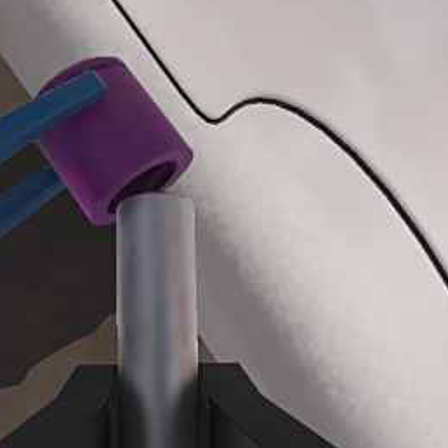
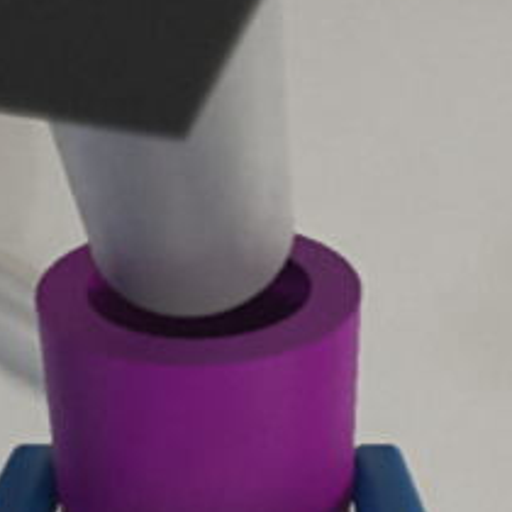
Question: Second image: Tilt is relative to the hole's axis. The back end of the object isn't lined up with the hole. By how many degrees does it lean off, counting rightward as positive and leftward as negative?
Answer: -5°
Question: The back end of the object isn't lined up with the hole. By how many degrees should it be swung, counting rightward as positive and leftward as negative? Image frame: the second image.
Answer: +5°
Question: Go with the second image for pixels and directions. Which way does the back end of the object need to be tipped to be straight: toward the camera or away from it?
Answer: The back end needs to be tipped away from the camera.
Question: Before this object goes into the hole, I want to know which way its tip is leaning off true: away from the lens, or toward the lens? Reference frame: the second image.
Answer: Away from the lens
